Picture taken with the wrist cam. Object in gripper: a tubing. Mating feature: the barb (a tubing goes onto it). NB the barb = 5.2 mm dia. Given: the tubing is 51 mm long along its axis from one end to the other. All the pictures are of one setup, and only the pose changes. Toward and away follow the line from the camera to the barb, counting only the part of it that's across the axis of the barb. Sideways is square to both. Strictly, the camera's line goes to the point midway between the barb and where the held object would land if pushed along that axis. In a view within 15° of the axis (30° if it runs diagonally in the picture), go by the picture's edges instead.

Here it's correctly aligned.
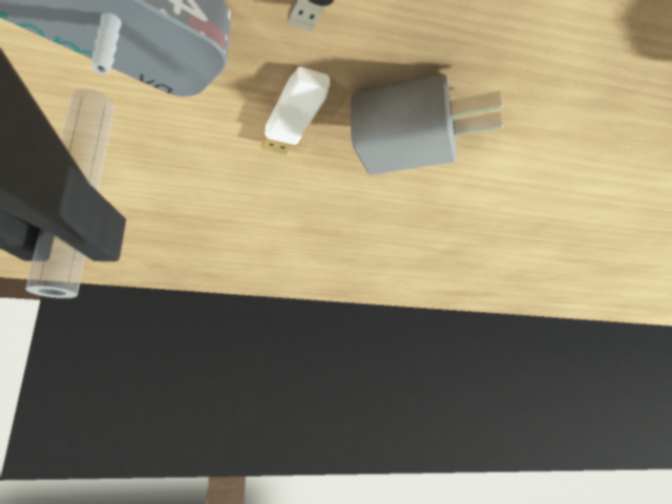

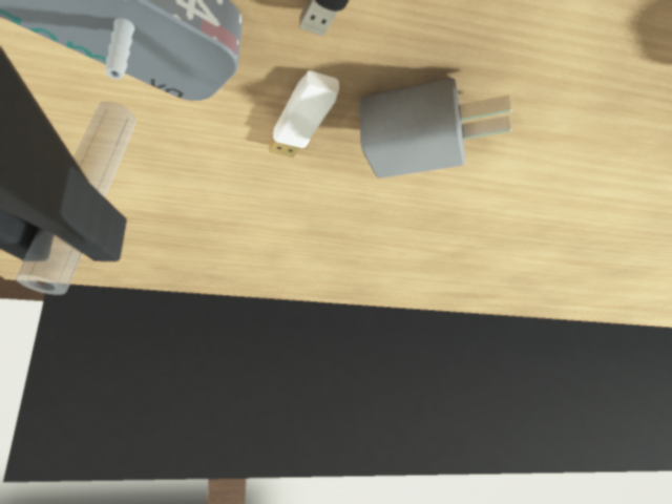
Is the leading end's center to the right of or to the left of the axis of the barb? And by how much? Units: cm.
0.26 cm right
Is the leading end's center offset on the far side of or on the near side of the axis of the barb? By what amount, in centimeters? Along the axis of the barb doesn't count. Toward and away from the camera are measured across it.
0.45 cm to the far side
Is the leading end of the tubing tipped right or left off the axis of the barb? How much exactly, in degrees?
9.2 degrees right
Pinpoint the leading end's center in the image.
(117, 114)
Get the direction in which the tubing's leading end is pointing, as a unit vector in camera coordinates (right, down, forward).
[0.10, -0.87, 0.48]

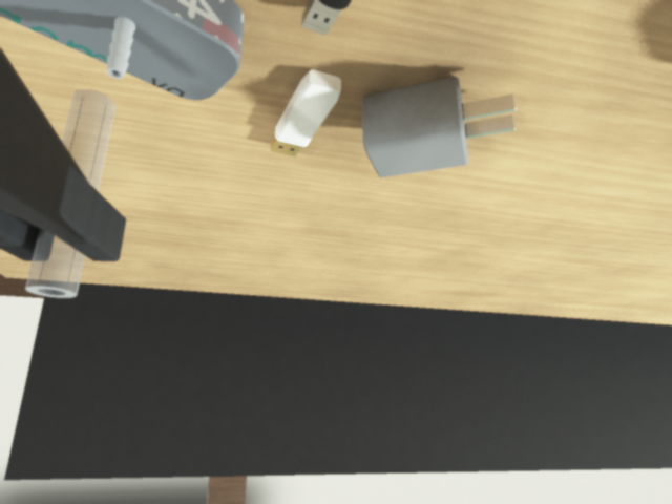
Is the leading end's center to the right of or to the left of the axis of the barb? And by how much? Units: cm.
0.33 cm left
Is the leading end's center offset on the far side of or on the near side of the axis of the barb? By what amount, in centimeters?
0.24 cm to the far side
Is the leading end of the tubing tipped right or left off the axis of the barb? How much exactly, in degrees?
0.5 degrees right
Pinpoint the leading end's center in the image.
(94, 100)
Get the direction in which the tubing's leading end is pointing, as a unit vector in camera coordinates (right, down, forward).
[0.02, -0.94, 0.34]

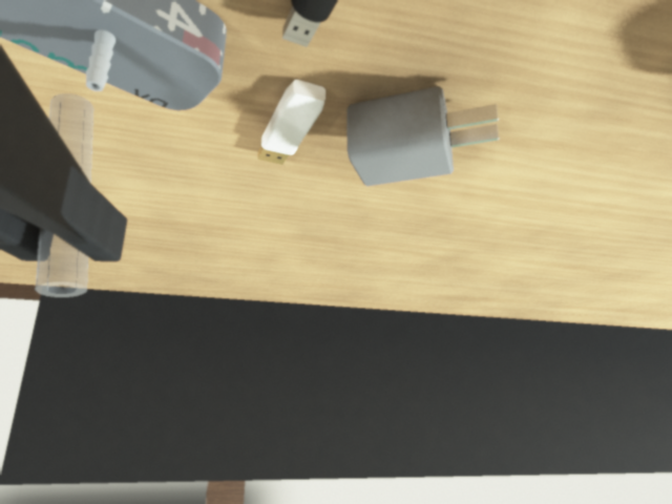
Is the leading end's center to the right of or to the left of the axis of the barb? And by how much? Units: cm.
0.39 cm left
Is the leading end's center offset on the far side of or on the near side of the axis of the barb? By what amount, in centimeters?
0.28 cm to the far side
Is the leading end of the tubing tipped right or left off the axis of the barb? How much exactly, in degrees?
6.8 degrees left
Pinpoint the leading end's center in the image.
(72, 105)
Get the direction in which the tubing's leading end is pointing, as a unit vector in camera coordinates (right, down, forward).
[-0.16, -0.91, 0.38]

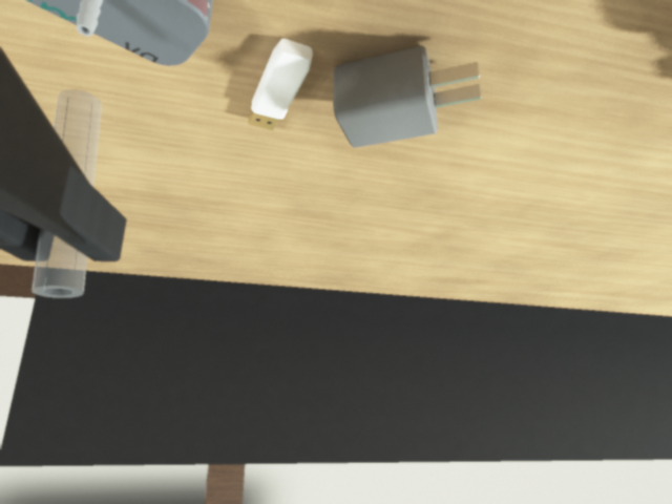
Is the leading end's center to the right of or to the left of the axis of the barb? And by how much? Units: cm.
0.27 cm right
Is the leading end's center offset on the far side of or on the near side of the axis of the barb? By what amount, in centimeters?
0.21 cm to the near side
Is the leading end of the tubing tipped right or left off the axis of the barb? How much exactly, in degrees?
4.5 degrees left
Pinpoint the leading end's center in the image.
(80, 101)
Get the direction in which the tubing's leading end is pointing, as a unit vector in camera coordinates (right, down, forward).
[-0.09, -0.94, 0.34]

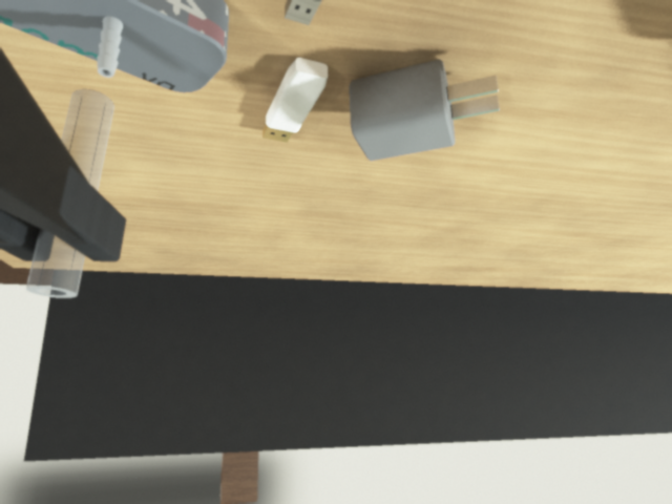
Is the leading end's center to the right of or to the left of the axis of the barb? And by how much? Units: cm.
0.18 cm left
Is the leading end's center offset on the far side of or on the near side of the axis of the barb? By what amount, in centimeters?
0.39 cm to the near side
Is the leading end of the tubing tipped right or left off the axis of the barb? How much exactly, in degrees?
2.8 degrees right
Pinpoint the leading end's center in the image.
(93, 100)
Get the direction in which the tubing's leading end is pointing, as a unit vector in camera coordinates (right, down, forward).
[0.01, -0.94, 0.34]

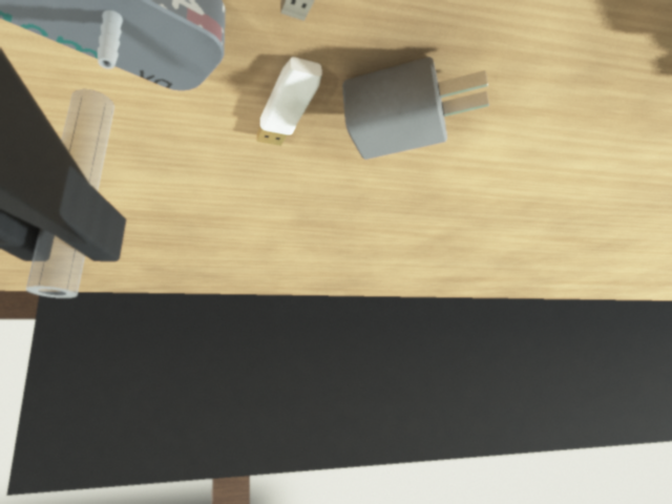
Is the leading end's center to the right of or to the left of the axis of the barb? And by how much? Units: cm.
0.17 cm left
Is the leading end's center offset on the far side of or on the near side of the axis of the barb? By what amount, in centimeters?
0.35 cm to the near side
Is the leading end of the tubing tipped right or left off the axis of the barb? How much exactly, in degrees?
3.1 degrees right
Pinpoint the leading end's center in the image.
(93, 100)
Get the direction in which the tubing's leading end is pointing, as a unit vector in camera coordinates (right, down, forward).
[0.01, -0.94, 0.34]

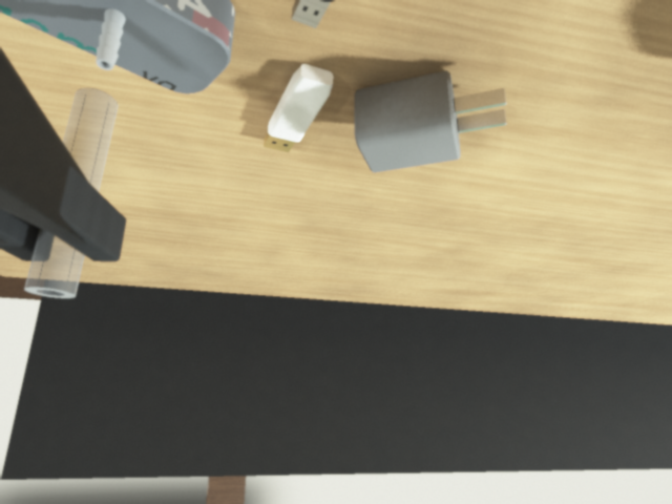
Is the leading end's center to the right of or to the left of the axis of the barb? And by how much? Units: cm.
0.00 cm
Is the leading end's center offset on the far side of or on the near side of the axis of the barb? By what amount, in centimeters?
0.00 cm
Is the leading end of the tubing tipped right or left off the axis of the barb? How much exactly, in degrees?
1.2 degrees right
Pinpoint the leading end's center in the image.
(97, 99)
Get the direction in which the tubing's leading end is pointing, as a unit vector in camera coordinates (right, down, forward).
[0.04, -0.95, 0.32]
